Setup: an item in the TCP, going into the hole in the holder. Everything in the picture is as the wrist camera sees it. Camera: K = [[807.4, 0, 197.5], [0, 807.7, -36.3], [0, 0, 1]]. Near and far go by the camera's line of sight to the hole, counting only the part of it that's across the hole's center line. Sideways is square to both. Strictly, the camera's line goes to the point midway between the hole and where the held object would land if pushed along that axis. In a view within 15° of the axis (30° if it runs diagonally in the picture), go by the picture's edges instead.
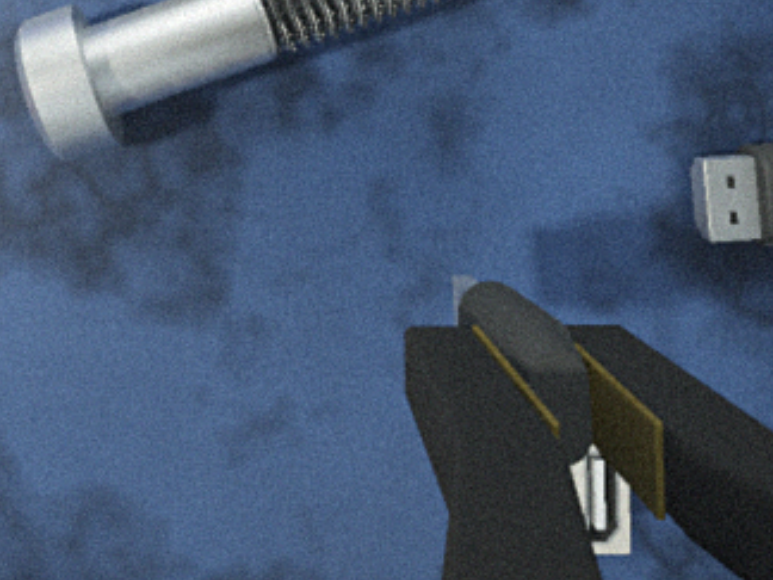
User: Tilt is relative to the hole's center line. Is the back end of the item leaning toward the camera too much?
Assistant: Yes

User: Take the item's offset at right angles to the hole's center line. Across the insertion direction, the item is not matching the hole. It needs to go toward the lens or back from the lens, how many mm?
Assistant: Back from the lens, 44 mm.

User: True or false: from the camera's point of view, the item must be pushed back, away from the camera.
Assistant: True

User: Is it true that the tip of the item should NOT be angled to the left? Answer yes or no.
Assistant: yes

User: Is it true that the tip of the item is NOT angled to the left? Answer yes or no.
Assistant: no
